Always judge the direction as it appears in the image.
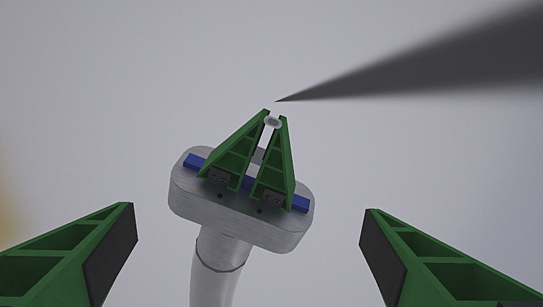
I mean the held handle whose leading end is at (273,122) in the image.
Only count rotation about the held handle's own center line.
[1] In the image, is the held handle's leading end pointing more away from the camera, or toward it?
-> toward
